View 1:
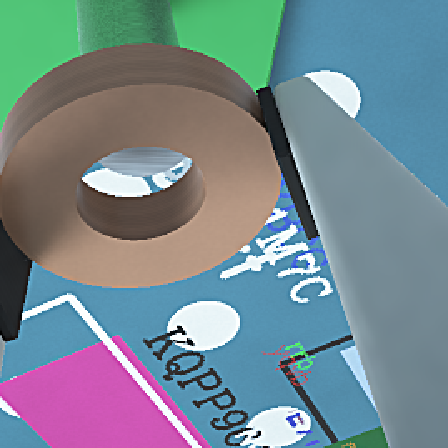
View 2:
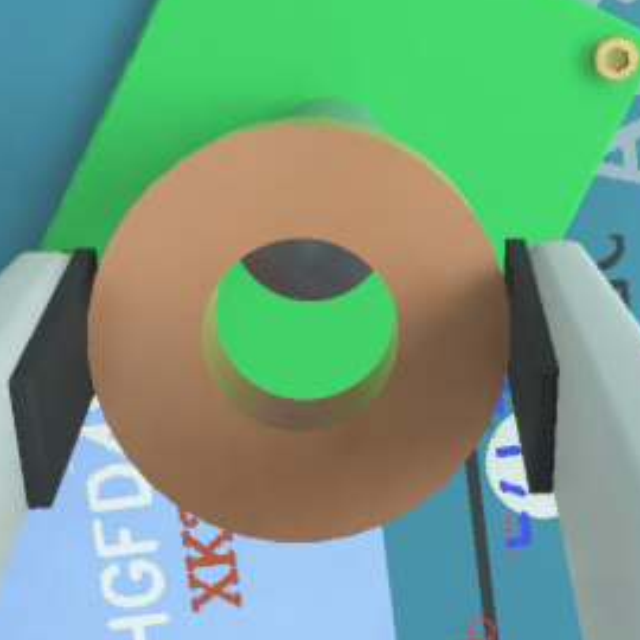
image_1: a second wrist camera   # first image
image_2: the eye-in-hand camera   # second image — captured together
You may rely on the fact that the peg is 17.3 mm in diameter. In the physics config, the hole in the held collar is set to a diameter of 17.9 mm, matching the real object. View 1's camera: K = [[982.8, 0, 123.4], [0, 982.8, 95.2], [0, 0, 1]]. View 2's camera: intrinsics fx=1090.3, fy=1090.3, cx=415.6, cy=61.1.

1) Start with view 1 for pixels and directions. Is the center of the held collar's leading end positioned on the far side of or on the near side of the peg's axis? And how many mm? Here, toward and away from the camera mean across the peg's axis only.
5.8 mm to the near side

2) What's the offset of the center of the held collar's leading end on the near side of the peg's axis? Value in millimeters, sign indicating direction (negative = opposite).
5.8
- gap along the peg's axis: 11.1 mm
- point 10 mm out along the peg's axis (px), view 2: (304, 248)
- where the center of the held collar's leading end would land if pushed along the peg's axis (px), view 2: (312, 278)
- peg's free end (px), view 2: (310, 224)
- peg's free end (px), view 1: (142, 133)
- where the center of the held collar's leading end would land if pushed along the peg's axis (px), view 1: (127, 105)
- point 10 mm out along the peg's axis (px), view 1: (149, 175)
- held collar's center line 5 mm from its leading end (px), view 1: (137, 176)
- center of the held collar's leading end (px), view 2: (306, 310)
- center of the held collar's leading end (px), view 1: (134, 151)

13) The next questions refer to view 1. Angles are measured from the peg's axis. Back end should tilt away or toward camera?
toward
